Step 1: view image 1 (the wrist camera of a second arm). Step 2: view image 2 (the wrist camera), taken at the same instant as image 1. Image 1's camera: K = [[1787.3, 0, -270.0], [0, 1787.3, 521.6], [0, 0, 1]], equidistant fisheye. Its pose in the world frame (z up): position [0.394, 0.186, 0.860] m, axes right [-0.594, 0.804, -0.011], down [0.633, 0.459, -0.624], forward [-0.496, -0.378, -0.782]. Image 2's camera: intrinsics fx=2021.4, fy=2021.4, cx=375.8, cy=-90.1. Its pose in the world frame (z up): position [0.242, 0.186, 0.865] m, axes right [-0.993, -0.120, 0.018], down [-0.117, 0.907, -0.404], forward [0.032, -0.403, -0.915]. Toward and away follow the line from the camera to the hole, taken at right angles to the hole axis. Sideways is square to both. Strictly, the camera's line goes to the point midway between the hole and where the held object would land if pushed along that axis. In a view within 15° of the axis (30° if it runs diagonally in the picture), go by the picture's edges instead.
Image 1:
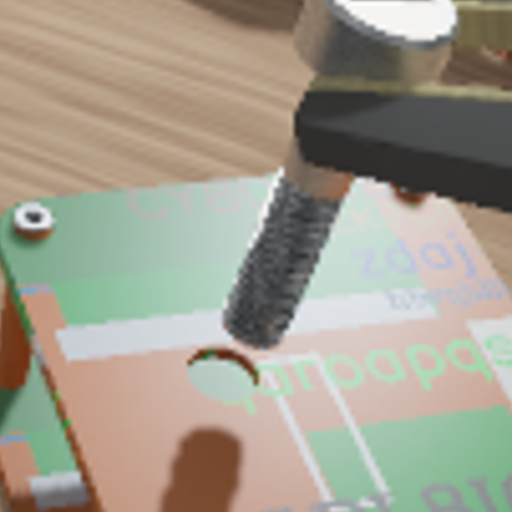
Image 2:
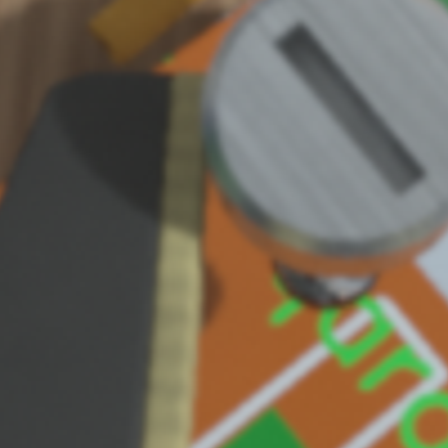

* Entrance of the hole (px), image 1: [223, 373]
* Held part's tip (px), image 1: [252, 326]
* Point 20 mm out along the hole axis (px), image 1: [256, 249]
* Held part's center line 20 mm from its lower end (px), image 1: [307, 198]
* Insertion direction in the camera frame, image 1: [0.01, 0.62, 0.78]
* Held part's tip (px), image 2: [326, 249]
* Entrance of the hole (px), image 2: [327, 254]
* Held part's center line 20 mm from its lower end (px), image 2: [333, 201]
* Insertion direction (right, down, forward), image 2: [-0.02, 0.40, 0.91]
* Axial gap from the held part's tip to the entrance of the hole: 0.0090 m
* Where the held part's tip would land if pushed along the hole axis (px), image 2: [326, 278]
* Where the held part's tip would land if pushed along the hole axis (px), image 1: [237, 379]
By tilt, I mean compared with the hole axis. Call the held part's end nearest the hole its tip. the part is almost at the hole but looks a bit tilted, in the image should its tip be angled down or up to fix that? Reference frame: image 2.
its tip should be angled down.
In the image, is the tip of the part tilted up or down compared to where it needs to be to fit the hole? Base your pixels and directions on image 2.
up
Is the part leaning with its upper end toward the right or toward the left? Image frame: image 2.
Its upper end is leaning toward the right.
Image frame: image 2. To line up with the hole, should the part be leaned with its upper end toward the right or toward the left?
Its upper end should be leaned toward the left.
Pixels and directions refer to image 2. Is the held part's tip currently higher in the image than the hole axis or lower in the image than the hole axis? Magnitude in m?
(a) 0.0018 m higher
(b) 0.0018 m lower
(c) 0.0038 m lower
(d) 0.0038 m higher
b
